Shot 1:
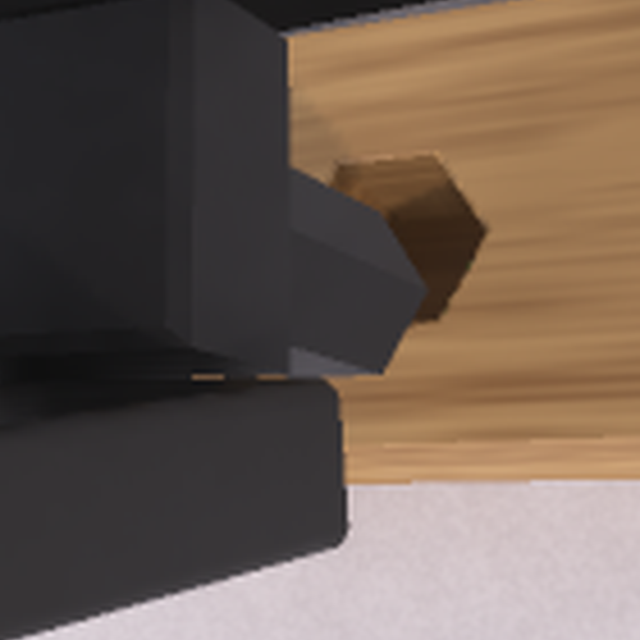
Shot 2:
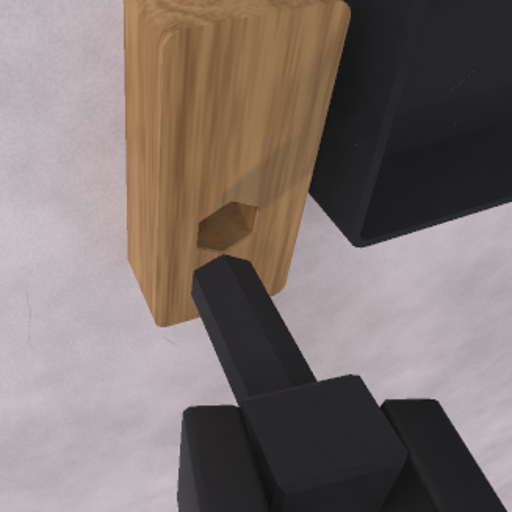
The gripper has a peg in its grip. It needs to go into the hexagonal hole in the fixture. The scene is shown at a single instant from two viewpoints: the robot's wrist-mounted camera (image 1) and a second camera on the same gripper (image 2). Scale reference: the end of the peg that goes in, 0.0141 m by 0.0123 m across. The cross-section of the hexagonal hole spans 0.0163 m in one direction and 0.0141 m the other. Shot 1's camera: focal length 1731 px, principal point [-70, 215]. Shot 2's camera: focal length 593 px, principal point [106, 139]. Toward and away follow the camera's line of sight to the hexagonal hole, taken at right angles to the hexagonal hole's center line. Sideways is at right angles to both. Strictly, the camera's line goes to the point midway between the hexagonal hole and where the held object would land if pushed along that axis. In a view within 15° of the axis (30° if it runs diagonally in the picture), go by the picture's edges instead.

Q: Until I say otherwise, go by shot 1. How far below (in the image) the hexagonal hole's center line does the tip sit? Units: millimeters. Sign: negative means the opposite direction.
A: +7.6
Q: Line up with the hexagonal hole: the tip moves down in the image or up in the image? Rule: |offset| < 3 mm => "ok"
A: up
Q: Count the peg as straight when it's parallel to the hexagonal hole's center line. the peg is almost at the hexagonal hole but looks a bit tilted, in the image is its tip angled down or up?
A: its tip is angled up.
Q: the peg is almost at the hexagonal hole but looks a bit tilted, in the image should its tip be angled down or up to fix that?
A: its tip should be angled down.
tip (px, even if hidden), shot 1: [338, 296]
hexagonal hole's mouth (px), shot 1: [386, 239]
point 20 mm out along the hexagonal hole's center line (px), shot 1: [299, 169]
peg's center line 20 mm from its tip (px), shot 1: [224, 252]
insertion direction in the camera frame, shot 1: [0.53, 0.27, 0.81]
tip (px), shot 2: [219, 276]
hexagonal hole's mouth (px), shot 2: [227, 228]
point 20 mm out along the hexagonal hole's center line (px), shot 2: [272, 297]
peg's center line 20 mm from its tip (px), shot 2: [259, 358]
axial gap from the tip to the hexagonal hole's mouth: 11.7 mm
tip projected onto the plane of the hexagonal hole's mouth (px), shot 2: [196, 236]
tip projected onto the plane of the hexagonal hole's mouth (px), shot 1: [387, 329]
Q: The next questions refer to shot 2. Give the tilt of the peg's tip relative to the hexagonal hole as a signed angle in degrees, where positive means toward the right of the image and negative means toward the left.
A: +3.0°
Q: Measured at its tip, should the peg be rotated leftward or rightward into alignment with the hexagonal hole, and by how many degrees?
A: Leftward, 3.0°
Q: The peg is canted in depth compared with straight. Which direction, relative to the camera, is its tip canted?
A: Away from the camera
